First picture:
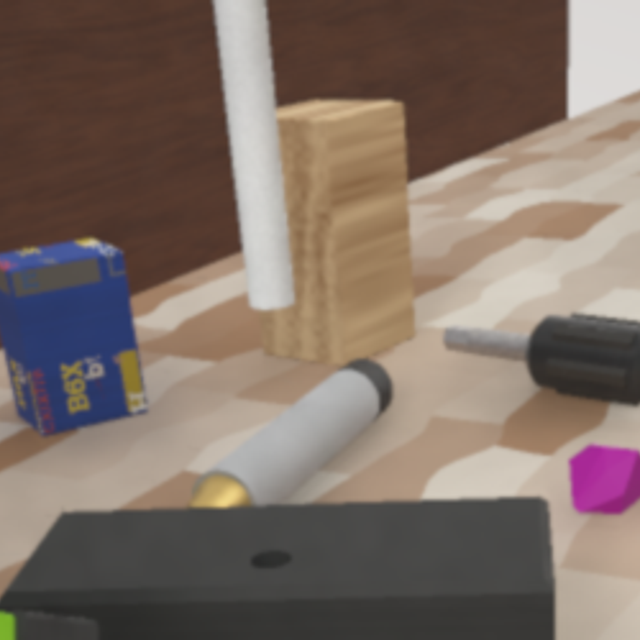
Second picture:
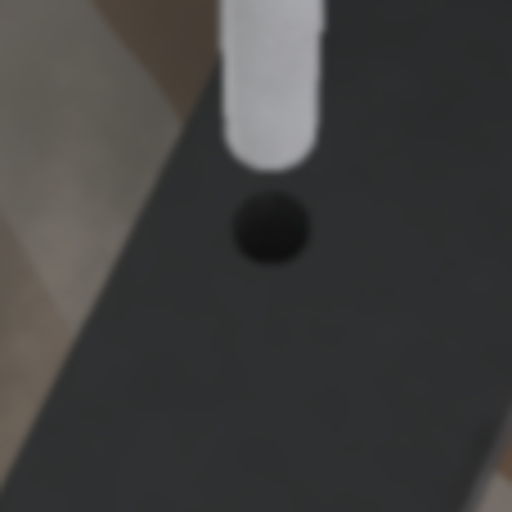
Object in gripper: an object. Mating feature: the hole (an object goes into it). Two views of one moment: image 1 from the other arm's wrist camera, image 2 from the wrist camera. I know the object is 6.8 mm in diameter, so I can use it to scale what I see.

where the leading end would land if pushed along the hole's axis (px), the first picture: (299, 553)
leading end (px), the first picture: (272, 303)
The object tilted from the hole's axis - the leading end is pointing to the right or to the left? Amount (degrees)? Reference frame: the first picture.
0.0 degrees
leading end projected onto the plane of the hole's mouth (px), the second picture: (269, 281)
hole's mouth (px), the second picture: (271, 227)
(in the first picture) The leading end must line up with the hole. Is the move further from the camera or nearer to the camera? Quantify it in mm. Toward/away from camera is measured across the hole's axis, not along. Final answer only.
nearer, 1.1 mm
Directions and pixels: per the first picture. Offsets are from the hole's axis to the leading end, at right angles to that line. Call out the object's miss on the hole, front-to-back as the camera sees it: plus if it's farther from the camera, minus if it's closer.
+1.1 mm
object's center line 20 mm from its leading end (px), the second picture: (271, 33)
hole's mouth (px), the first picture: (270, 559)
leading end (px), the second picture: (270, 127)
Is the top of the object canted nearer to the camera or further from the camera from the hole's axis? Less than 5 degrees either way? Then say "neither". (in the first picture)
neither
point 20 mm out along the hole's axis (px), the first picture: (256, 443)
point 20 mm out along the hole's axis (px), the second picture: (271, 155)
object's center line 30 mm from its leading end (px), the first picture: (248, 81)
